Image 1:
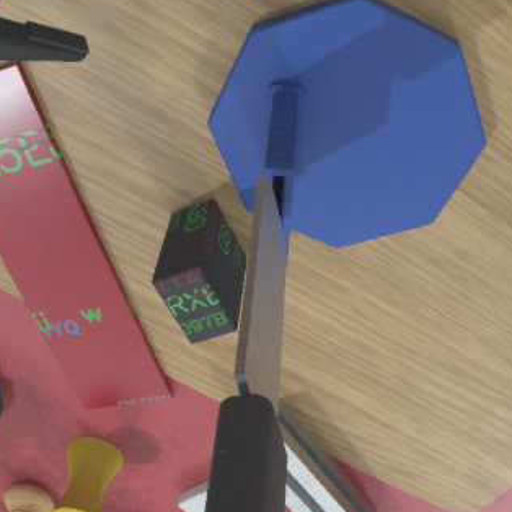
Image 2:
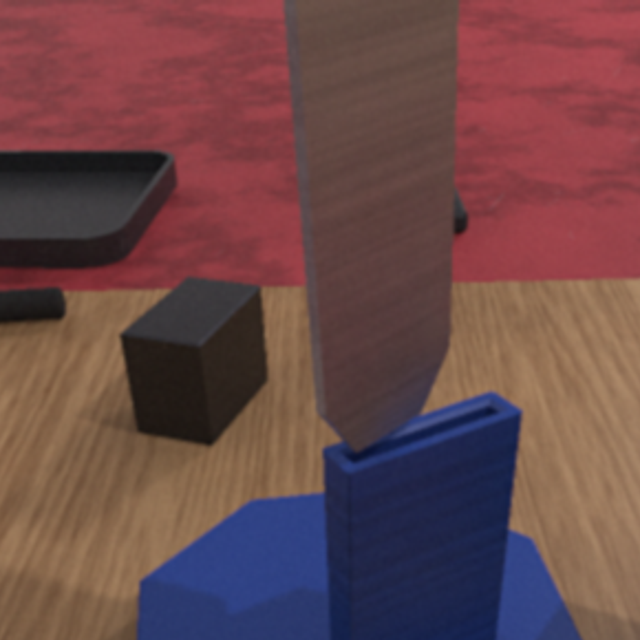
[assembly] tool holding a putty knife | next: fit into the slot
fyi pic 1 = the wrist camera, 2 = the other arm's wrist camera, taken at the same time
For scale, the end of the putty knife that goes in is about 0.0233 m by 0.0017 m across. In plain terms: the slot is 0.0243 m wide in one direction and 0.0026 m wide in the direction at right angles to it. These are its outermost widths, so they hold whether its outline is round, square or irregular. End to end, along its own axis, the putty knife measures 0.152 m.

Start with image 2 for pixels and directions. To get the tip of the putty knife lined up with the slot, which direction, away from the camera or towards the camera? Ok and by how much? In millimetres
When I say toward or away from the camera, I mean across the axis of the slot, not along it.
4.2 mm away
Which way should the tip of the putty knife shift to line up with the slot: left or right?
Right
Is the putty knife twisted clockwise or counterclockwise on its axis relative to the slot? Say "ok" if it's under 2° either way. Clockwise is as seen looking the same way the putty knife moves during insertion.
Counterclockwise
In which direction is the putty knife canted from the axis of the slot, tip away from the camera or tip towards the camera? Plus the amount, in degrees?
0.3° away
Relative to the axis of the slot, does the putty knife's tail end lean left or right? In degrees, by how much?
1.7° left
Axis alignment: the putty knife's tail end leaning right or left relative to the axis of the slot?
Left
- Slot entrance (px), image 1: (276, 219)
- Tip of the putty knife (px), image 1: (274, 201)
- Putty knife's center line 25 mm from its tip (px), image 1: (269, 259)
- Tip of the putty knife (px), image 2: (387, 431)
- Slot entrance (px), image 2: (424, 429)
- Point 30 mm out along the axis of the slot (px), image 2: (434, 208)
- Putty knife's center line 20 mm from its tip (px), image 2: (384, 286)
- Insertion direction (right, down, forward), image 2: [0.03, 0.77, 0.63]
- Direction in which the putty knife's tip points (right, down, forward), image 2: [0.06, 0.77, 0.63]
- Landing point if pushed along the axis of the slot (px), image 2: (387, 445)
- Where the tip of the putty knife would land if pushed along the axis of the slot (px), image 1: (274, 197)
